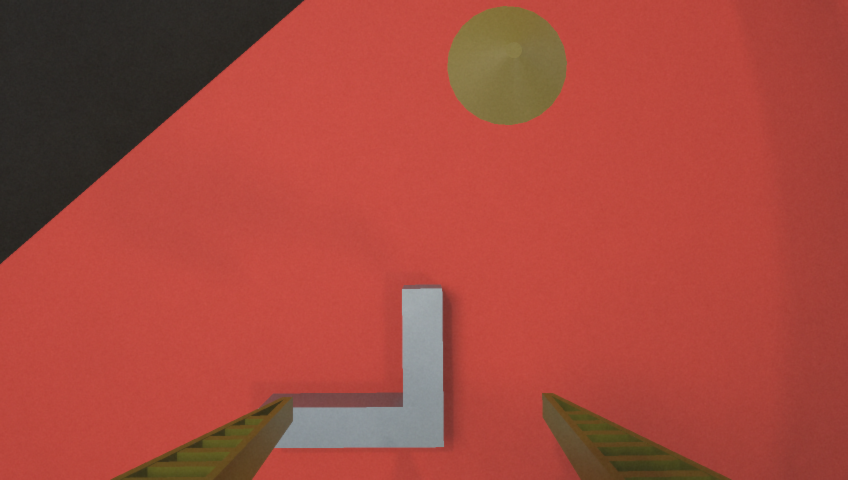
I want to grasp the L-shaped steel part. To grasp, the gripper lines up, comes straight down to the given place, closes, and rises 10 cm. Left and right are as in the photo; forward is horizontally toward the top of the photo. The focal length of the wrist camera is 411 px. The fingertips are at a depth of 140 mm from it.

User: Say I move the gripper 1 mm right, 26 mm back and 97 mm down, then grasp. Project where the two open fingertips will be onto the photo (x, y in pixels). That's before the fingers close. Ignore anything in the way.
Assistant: (349, 386) and (496, 383)

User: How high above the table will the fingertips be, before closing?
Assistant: 12 mm

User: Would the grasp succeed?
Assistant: Yes.

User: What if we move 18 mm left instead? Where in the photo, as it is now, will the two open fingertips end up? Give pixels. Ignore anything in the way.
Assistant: (240, 408) and (488, 404)

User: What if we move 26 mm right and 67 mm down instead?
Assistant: (387, 355) and (556, 352)

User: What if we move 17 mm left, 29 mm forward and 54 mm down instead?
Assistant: (294, 300) and (473, 297)

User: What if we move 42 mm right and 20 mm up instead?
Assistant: (413, 436) and (705, 432)

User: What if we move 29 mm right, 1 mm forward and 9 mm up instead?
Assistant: (375, 418) and (643, 414)

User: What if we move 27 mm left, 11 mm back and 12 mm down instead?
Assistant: (230, 425) and (459, 422)

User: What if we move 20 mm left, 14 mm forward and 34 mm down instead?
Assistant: (272, 343) and (472, 340)

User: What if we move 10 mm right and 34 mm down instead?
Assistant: (341, 376) and (542, 373)
